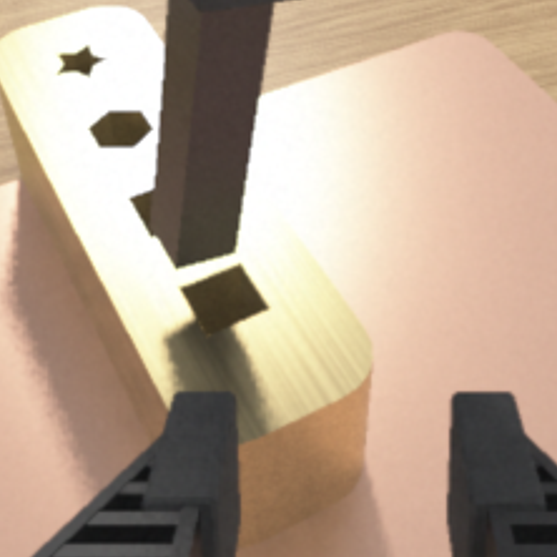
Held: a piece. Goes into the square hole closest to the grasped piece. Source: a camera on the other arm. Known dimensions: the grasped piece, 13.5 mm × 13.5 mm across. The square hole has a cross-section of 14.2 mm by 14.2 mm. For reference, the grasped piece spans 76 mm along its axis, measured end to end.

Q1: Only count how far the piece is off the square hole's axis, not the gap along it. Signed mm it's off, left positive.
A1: 5 mm
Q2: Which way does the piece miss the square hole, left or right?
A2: left
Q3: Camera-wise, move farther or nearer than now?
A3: Nearer
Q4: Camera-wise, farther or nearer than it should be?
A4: Farther
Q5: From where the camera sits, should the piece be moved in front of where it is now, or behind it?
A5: in front
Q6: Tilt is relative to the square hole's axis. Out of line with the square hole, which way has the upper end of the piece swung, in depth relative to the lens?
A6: Away from the lens
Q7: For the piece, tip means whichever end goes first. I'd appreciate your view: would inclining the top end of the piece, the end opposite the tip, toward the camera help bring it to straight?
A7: Yes
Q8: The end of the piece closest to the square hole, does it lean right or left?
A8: It leans left.
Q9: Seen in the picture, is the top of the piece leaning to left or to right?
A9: right
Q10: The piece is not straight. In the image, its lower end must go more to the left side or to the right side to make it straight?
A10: right
